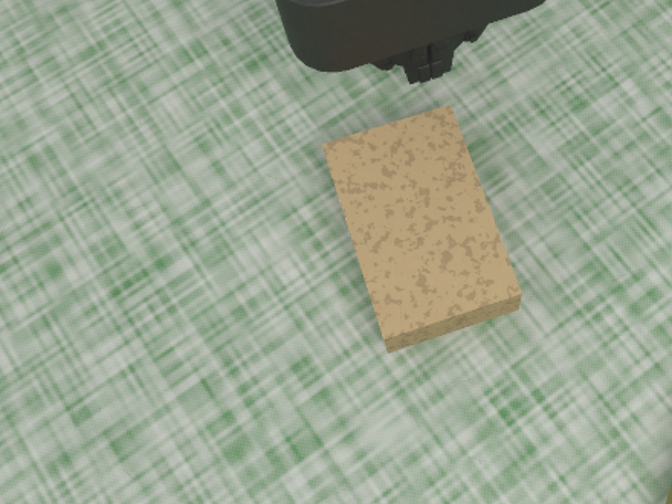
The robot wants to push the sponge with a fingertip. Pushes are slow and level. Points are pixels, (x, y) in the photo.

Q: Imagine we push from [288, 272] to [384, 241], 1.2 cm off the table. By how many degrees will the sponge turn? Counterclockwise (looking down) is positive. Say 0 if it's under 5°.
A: 0
